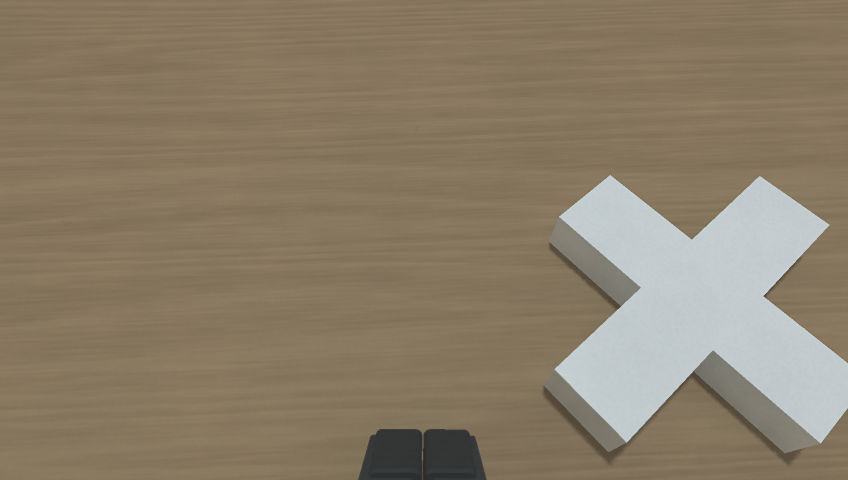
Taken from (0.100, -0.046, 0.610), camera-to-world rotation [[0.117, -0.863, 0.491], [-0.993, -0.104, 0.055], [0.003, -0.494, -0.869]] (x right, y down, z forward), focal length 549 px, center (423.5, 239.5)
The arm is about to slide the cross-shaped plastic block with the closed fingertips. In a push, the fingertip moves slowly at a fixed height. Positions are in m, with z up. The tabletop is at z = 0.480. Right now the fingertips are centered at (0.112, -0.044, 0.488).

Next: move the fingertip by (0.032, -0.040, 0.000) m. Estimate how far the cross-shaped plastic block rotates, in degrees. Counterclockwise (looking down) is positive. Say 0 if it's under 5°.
0
